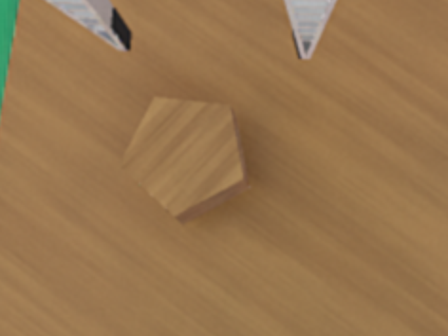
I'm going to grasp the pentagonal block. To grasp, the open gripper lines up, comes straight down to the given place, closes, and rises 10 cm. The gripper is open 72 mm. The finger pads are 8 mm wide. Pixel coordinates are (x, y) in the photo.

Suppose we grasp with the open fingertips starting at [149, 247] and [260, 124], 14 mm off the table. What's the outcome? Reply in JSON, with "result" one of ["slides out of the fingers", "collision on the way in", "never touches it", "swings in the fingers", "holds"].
{"result": "holds"}
